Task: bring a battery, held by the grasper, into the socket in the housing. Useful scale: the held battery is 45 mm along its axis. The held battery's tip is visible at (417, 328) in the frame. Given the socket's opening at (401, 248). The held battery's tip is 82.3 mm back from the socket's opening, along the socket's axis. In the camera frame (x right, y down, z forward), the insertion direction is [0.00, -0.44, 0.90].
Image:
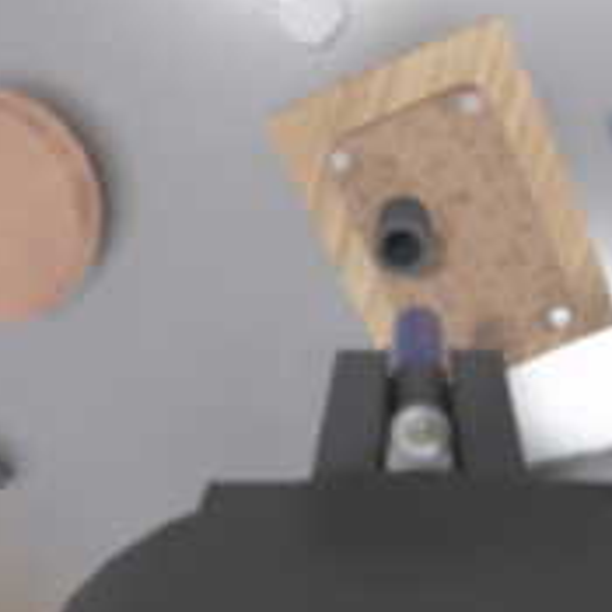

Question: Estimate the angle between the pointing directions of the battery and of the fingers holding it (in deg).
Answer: 1 degree
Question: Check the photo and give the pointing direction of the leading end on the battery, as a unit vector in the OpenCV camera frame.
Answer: [-0.01, -0.43, 0.90]
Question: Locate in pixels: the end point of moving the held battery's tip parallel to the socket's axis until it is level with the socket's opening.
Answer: (418, 221)
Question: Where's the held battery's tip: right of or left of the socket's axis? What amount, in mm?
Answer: right, 4.6 mm
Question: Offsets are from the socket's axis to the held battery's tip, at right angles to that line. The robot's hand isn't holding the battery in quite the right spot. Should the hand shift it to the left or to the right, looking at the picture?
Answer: It should shift it to the left.
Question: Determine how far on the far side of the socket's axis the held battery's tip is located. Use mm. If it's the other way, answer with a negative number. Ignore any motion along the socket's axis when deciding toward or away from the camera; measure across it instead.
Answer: -8.7
